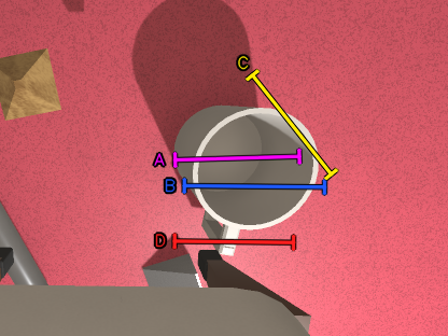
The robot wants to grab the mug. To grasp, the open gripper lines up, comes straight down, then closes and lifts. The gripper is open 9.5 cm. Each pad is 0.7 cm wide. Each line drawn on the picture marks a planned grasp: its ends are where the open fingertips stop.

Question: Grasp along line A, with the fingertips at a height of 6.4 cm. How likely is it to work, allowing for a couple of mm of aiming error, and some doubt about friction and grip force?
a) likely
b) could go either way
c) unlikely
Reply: a
